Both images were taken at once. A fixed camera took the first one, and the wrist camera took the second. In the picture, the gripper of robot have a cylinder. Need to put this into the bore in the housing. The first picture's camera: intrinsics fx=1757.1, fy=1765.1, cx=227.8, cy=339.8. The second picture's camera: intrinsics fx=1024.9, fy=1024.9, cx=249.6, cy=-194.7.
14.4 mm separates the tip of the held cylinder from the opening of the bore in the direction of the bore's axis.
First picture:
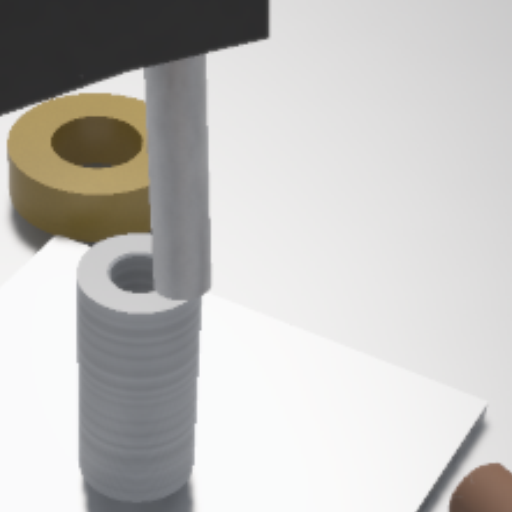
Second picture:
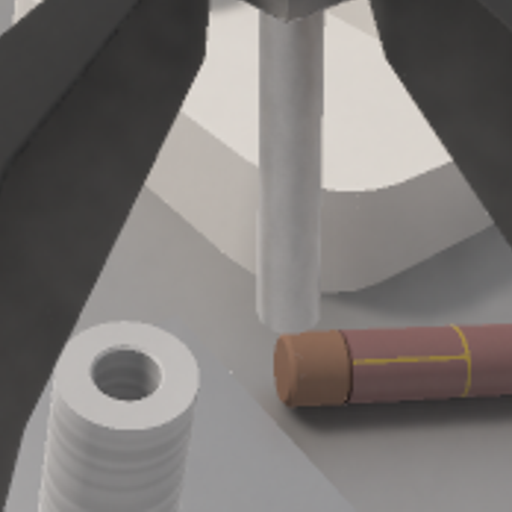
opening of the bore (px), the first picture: [140, 272]
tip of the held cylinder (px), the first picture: [182, 285]
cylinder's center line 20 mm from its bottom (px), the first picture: [178, 169]
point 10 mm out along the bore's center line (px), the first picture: [140, 224]
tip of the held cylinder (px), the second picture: [288, 312]
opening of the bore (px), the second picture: [127, 371]
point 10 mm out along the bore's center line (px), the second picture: [135, 313]
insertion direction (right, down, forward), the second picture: [-0.14, 0.97, 0.20]
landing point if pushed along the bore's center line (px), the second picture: [274, 397]
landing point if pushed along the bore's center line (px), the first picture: [180, 355]

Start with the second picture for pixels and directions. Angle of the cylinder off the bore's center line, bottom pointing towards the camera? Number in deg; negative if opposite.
-1

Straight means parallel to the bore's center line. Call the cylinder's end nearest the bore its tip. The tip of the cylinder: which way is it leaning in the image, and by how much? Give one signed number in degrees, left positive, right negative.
-8°

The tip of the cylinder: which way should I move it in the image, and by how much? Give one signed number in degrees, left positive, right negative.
8°

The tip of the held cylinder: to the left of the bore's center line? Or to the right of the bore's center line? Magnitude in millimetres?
right, 22 mm

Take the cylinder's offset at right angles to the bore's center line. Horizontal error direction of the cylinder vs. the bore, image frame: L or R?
R
